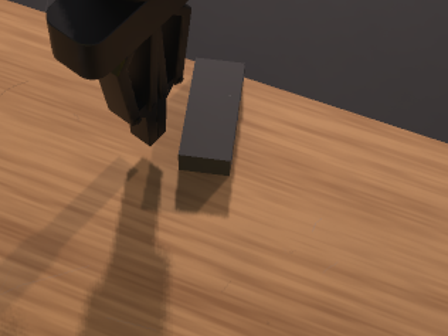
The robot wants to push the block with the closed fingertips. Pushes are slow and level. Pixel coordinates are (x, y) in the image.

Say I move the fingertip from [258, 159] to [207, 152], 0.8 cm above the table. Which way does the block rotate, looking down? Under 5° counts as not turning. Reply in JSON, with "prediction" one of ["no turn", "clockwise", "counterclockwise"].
{"prediction": "clockwise"}

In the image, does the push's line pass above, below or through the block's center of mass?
Below it

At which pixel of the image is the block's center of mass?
[212, 115]
